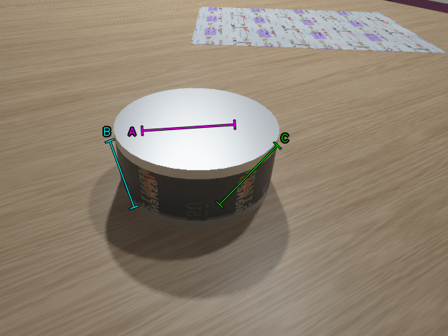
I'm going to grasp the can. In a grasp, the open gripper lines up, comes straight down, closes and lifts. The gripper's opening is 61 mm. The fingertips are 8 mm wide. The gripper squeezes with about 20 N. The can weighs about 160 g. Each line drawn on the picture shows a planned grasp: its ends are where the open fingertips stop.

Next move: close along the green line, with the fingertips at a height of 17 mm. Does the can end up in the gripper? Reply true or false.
false
